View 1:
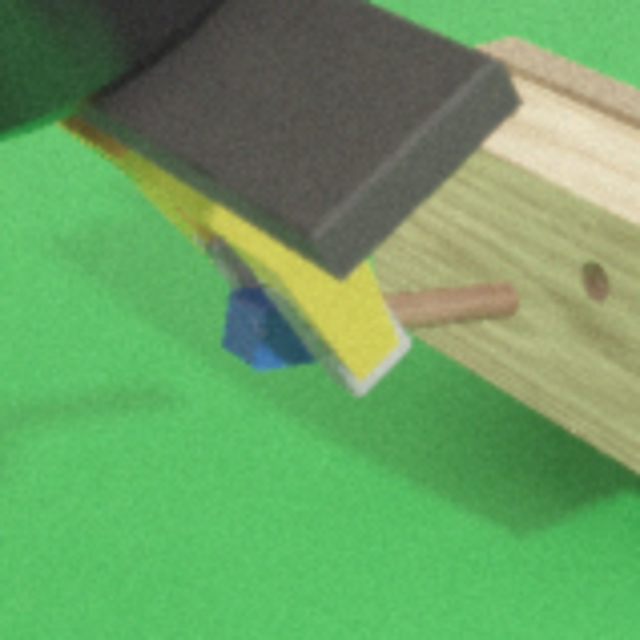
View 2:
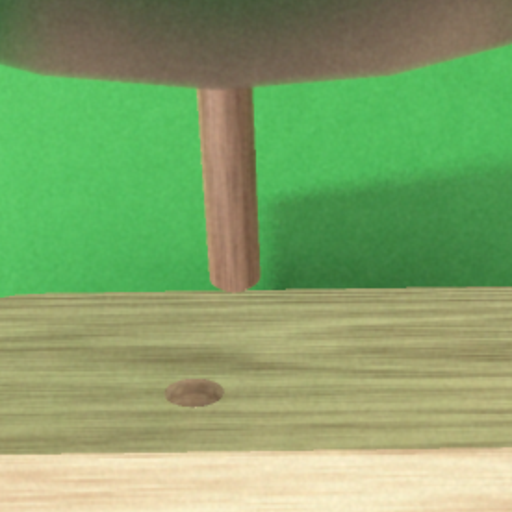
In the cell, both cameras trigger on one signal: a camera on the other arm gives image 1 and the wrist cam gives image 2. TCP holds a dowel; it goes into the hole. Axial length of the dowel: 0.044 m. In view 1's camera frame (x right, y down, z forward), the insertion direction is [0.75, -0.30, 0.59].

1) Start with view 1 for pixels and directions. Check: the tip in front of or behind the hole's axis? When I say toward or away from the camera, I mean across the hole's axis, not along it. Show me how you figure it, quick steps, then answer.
View 1: tip at [509, 299], hole at [595, 282]
View 2: tip at [235, 281], hole at [194, 392]
Let g be the gap along the axis, d the offset away from view 1's camera, and s the offset downward in view 1
s ≈ -1.8 mm
In view 1 it looks 11.8 mm out along the axis: 0.79 g + 0.61 d = 11.8
In view 2 it looks 4.3 mm across the axis (right is positive): 0.85 d - 0.53 s = 4.3
Solving: g = 11.9 mm, d = 3.9 mm
=> behind

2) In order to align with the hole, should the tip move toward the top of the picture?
no

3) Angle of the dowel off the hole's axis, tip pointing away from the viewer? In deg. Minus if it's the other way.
9
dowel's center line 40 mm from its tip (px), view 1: [268, 327]
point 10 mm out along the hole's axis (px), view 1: [539, 302]
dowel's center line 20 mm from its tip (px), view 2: [225, 97]
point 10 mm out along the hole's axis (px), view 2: [191, 301]
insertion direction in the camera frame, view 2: [0.02, 0.93, 0.36]
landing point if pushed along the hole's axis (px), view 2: [236, 388]
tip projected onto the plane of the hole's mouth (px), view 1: [574, 275]

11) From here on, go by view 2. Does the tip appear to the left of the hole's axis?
no

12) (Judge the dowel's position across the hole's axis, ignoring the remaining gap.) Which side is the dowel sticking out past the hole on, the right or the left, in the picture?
right
